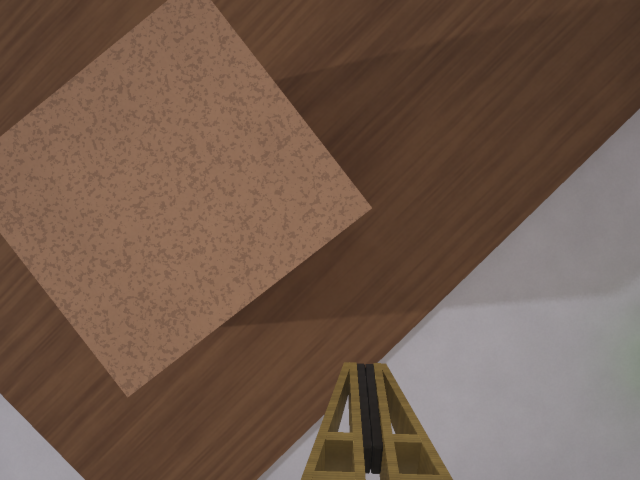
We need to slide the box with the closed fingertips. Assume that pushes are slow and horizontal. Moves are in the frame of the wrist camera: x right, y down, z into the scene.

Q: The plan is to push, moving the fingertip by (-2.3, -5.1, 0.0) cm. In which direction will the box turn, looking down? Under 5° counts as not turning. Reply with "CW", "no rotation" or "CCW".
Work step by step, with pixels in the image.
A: The push goes from (364, 375) to (284, 199).
In the image, it goes mostly up.
The center of mass is at (206, 201). Projected to the push's height, it's at (171, 193).
The push's line passes right of the center of mass.
Pushing up, right of the center of mass, turns it counterclockwise.
Answer: CCW
